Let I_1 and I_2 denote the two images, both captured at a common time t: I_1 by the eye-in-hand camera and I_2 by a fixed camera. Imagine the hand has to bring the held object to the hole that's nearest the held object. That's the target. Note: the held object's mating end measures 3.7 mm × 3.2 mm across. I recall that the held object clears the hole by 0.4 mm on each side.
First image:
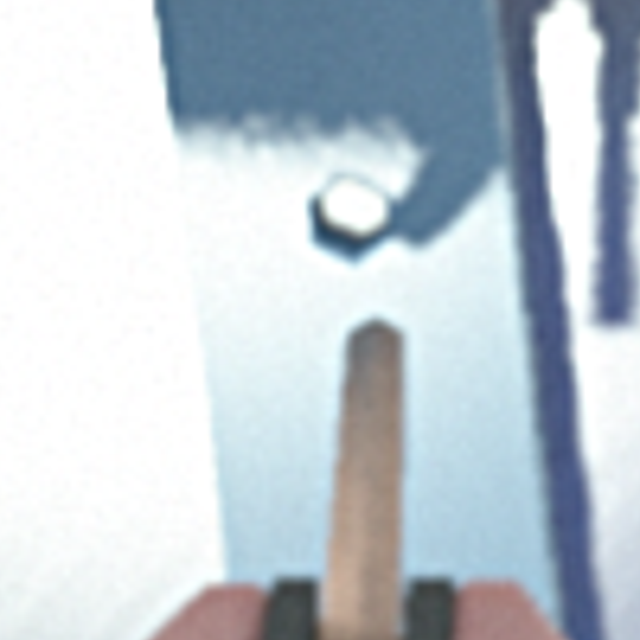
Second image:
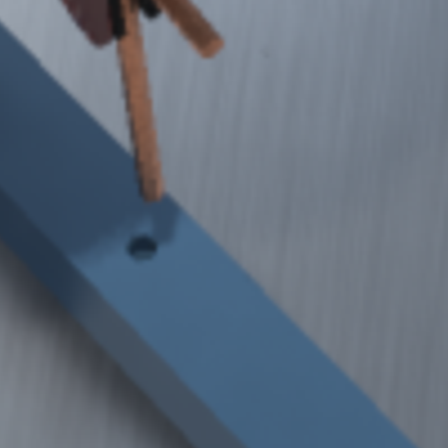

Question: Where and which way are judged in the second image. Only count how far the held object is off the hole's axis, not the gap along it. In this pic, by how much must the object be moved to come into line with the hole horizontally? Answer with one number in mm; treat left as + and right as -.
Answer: +2.9 mm
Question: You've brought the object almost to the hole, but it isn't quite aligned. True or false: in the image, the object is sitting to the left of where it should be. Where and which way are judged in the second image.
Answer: False
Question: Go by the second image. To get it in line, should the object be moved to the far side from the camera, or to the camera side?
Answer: To the far side from the camera, 1.6 mm.
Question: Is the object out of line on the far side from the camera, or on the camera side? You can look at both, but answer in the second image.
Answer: On the camera side, 1.6 mm.
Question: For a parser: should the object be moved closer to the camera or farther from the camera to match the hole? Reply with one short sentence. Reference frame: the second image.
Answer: It should be moved farther from the camera.
